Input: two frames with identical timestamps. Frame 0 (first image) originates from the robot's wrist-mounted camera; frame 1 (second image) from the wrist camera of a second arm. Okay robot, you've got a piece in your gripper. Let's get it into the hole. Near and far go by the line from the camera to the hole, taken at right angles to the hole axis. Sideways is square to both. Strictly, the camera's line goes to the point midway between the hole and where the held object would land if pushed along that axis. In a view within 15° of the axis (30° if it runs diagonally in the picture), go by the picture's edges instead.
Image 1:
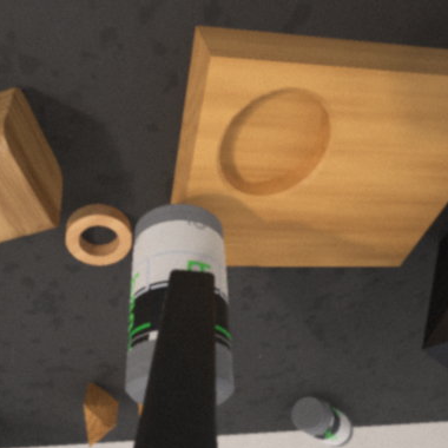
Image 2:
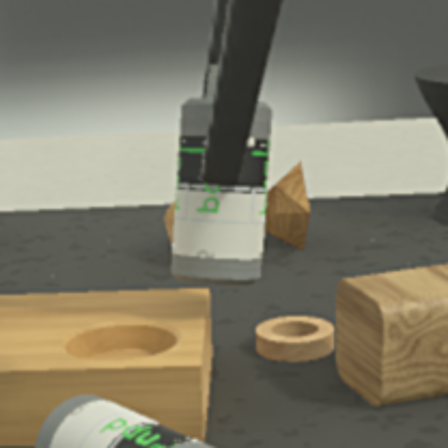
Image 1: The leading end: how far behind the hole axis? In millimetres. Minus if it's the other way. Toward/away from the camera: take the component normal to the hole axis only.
6.3

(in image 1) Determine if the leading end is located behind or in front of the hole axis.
Behind

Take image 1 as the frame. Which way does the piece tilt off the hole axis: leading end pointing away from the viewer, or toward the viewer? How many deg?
Toward, 8 degrees

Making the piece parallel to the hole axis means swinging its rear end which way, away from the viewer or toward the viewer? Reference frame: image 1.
Toward

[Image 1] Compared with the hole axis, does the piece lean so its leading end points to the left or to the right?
Right

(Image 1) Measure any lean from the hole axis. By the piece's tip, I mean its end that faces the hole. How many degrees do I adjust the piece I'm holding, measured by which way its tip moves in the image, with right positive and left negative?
-11°
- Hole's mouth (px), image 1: (275, 150)
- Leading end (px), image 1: (178, 229)
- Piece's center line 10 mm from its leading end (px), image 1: (178, 255)
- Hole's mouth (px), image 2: (120, 339)
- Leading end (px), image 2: (215, 281)
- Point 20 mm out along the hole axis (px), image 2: (116, 274)
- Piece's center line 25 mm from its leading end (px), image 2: (220, 199)
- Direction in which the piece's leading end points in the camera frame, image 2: [-0.05, 0.98, 0.20]
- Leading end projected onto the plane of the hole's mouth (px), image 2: (216, 312)
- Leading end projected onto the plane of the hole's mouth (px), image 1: (174, 210)
